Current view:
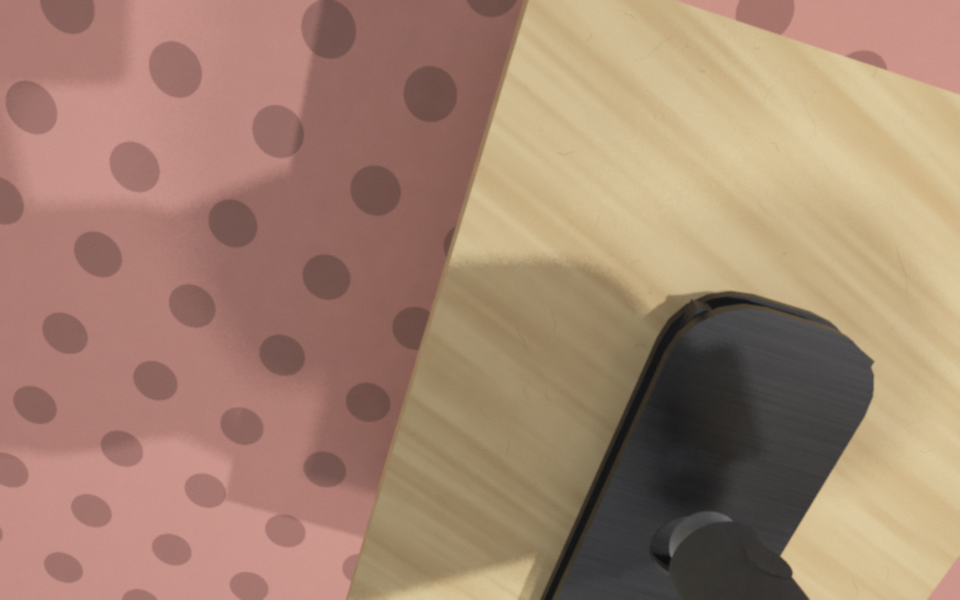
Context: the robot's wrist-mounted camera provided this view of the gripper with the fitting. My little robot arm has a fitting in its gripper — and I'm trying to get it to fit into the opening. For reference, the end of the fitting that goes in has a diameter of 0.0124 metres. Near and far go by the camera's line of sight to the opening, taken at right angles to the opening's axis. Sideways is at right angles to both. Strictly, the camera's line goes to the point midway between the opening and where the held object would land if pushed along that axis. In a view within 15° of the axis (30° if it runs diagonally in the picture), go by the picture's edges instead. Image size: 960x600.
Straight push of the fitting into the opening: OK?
No. Swing the fitting's tail end 8.8° left, pivoting on its tip. Move the fitting 0.25 cm left and 0.73 cm farther from the camera. Then guide it straight in.
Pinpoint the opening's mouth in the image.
(690, 548)
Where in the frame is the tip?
(702, 540)
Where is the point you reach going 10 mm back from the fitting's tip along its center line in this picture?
(728, 580)
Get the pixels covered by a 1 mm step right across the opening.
5.4
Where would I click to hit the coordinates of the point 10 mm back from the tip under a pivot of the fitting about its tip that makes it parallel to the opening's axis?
(719, 584)
